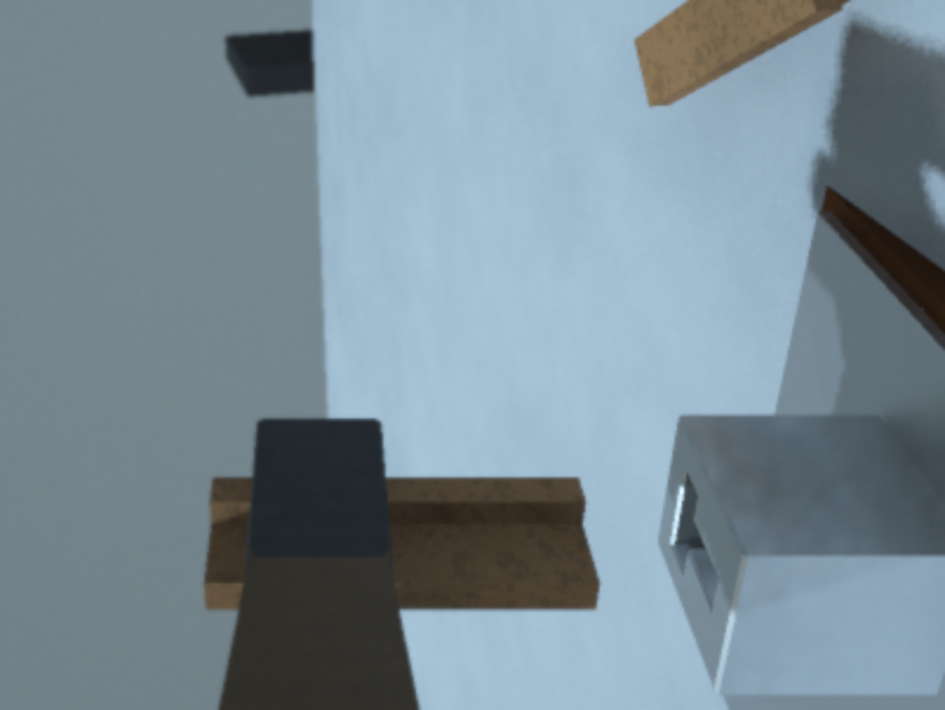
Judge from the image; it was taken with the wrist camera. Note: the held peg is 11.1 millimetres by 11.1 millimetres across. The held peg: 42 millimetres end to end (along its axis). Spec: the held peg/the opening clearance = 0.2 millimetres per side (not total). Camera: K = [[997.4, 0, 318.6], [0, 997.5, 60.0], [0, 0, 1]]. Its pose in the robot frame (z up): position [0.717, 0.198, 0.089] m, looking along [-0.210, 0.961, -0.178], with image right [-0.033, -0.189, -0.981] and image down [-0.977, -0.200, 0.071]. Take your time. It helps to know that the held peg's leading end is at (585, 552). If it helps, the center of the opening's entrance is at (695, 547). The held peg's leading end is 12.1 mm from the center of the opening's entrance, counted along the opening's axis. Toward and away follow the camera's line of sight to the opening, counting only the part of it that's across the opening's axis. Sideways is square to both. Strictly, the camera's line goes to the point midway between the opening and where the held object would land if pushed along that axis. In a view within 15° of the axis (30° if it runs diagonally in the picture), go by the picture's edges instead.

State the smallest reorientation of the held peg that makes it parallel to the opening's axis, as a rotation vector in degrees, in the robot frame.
[0, 0, 0]
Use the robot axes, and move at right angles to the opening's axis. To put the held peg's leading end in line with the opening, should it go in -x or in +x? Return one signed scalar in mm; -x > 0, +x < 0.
-1
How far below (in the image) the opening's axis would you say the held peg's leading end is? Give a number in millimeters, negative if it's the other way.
0
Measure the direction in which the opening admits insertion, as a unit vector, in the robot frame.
[-0.03, -0.19, -0.98]
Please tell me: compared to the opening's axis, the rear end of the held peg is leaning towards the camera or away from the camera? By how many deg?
0 degrees
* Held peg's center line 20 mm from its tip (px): (407, 552)
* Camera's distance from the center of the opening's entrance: 13.1 cm
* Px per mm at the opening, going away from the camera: 3.0
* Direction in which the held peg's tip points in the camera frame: [1.00, 0.00, 0.00]
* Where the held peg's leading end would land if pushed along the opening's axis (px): (692, 552)
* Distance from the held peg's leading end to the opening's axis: 1 mm
